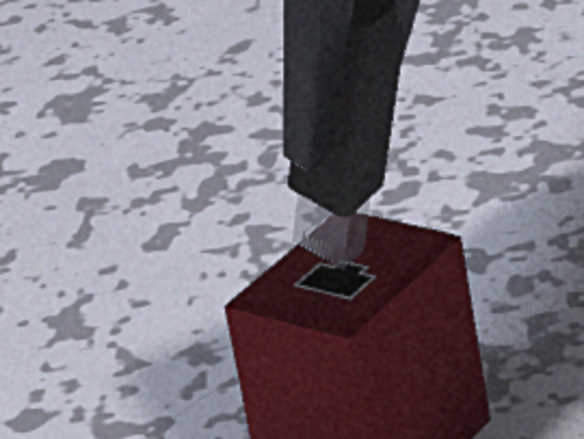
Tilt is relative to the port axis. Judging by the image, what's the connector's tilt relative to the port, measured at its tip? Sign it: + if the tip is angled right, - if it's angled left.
-13.2°

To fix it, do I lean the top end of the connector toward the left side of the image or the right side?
Left side

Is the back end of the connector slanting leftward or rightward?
It slants rightward.

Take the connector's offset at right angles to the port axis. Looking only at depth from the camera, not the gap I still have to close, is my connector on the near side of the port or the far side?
It's on the far side.

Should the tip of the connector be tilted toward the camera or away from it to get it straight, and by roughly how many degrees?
Toward the camera, 14.6°

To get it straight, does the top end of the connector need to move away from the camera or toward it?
Away
